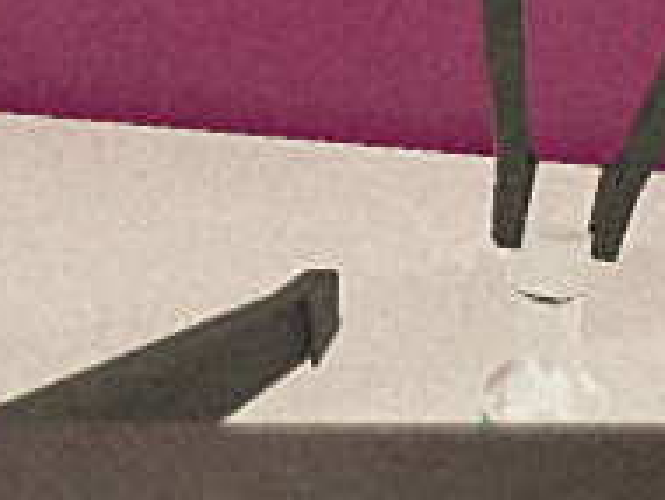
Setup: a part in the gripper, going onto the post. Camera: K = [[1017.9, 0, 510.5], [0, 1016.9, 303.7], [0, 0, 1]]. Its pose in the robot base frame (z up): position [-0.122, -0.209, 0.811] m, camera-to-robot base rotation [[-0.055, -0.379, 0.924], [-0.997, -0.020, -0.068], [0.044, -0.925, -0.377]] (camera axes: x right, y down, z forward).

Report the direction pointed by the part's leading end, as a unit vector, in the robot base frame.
[-0.02, 0.15, -0.99]
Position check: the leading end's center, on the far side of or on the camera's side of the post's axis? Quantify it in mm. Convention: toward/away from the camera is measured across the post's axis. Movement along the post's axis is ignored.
Hard to tell from this view: somewhere between 7.0 mm to the camera's side and 4.0 mm to the far side. A closer look or another angle would help.
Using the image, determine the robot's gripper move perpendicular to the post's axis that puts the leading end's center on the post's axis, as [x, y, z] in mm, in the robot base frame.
[1.2, -2.0, 0.0]
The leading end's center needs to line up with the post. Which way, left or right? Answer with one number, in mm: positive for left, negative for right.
-1.9
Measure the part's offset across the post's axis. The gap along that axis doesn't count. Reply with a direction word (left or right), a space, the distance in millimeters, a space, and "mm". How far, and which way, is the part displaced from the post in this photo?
left 1.9 mm
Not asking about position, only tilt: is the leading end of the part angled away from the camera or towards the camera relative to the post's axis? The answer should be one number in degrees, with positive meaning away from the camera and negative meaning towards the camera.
-2
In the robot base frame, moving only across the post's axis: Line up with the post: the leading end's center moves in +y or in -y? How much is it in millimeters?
-y, 2.0 mm
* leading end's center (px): x=544, y=284
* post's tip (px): x=551, y=292
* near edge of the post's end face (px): x=550, y=303
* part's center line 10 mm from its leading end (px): x=552, y=248
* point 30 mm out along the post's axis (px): x=558, y=181
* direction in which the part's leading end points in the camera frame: [-0.19, 0.92, 0.34]
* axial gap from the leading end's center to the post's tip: 2.6 mm
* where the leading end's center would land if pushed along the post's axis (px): x=543, y=294
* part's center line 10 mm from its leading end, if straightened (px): x=546, y=248
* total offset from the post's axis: 2.4 mm
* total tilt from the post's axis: 8 degrees
